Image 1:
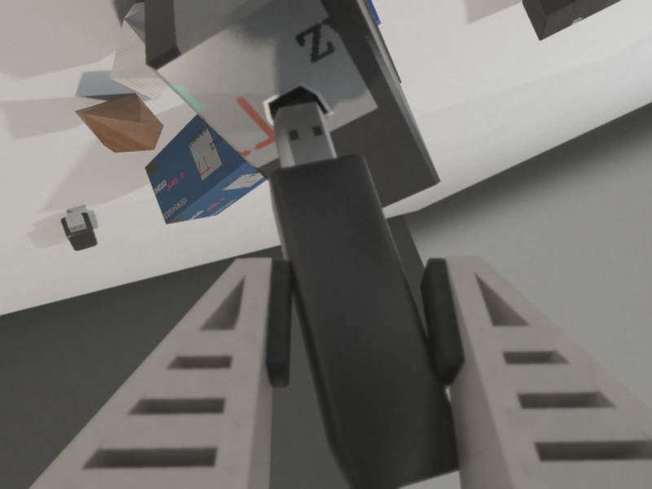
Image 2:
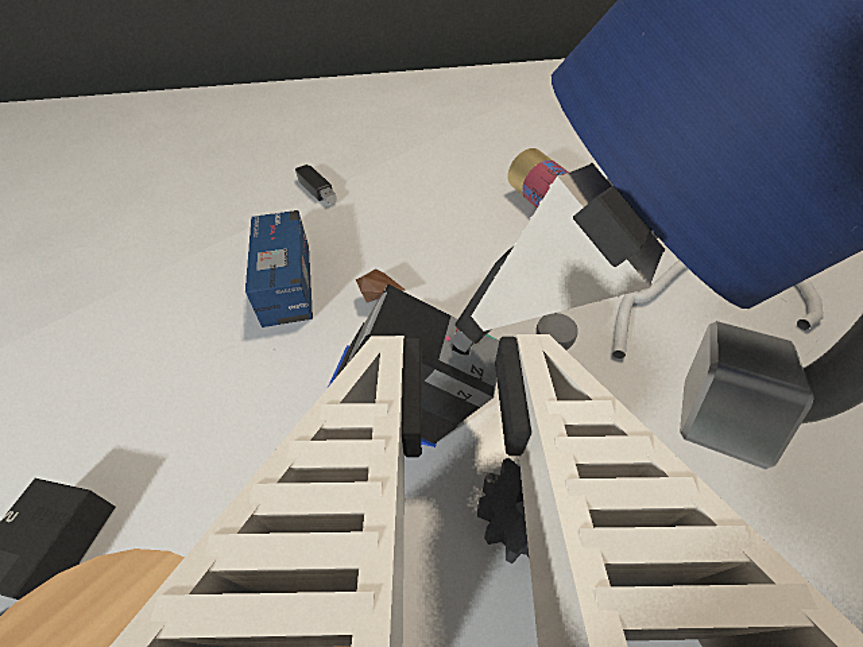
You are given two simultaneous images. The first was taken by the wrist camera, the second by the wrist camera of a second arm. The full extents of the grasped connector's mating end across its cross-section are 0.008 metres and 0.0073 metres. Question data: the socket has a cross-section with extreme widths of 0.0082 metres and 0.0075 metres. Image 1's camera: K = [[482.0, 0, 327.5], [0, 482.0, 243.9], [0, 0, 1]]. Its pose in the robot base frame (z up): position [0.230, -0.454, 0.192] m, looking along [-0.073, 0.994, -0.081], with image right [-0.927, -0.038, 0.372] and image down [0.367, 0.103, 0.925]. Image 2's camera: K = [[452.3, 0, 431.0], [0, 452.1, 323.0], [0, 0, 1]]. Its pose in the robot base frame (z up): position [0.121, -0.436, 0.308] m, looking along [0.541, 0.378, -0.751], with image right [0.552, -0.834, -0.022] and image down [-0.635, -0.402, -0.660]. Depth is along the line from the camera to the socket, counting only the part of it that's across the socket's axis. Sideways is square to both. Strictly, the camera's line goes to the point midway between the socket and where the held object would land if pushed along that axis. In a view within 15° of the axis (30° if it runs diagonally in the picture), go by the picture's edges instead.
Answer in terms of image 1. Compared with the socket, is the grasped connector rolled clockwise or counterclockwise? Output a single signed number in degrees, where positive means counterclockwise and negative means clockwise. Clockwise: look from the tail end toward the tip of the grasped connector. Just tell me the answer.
-26
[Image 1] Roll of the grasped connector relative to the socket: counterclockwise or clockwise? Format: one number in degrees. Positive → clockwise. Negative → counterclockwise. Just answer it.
+26
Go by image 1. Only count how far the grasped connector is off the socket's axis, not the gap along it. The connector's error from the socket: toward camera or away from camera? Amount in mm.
Away from camera, 0.8 mm.
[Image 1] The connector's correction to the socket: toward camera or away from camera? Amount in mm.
Toward camera, 0.8 mm.
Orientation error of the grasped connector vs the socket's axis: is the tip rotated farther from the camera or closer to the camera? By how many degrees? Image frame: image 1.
5 degrees closer
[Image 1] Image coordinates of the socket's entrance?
(295, 109)
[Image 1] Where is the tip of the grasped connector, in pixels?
(297, 120)
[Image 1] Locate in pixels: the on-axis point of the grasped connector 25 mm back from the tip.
(338, 260)
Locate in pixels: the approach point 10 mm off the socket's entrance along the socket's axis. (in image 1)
(307, 156)
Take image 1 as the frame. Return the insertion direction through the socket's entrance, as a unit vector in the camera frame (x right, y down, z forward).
[-0.20, -0.84, 0.51]
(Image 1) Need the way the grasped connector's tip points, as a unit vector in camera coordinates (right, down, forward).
[-0.25, -0.87, 0.42]
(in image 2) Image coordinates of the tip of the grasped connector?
(462, 342)
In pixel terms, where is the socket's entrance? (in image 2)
(461, 345)
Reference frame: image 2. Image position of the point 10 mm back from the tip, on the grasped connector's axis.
(472, 329)
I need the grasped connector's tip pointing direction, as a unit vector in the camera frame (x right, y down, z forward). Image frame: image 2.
[-0.33, 0.56, 0.76]
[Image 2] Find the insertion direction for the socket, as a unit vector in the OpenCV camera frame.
[-0.42, 0.52, 0.75]
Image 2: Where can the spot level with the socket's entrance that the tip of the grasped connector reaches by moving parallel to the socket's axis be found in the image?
(460, 344)
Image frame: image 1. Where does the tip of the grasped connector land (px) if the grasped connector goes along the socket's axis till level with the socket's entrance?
(296, 113)
